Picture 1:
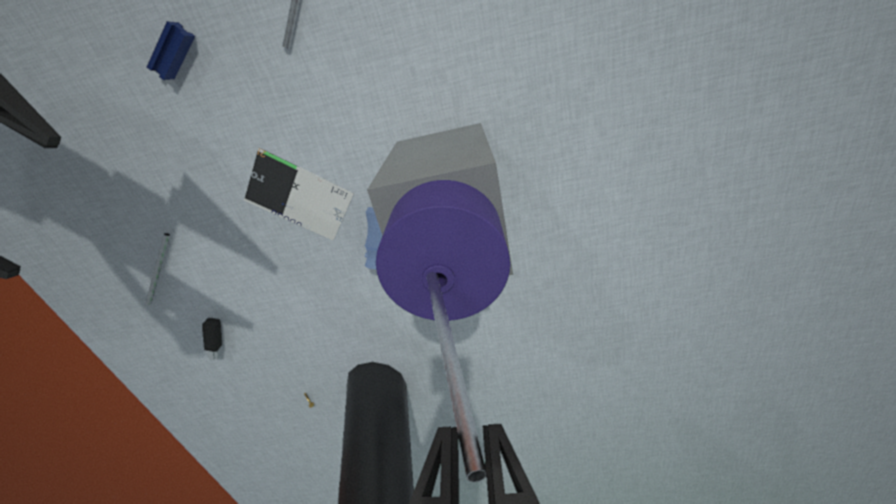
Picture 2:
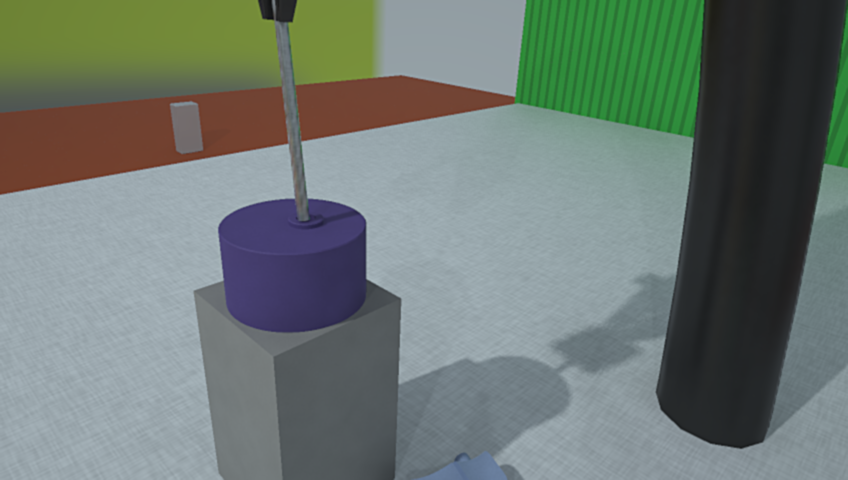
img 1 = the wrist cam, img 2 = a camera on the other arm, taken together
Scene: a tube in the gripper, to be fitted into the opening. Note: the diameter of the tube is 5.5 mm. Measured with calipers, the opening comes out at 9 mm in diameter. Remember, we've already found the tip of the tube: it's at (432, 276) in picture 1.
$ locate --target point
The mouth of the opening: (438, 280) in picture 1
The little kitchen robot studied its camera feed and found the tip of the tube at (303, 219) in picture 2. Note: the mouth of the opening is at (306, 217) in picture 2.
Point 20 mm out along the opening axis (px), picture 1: (436, 305)
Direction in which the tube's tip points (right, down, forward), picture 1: [-0.16, -0.48, 0.87]
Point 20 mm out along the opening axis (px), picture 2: (304, 175)
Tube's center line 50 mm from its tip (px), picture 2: (290, 106)
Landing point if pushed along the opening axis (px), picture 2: (303, 220)
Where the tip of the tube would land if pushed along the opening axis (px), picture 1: (432, 276)
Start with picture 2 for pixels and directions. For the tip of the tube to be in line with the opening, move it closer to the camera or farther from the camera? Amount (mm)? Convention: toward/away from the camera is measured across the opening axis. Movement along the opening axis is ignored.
Farther, 4 mm
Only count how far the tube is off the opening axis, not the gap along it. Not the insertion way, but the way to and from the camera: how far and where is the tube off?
4 mm too close to the camera
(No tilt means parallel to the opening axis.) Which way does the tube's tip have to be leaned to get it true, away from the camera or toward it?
Away
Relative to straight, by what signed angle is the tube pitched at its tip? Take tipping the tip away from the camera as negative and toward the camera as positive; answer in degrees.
+9°
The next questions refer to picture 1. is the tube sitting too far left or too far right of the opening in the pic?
too far left
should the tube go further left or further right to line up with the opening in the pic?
further right
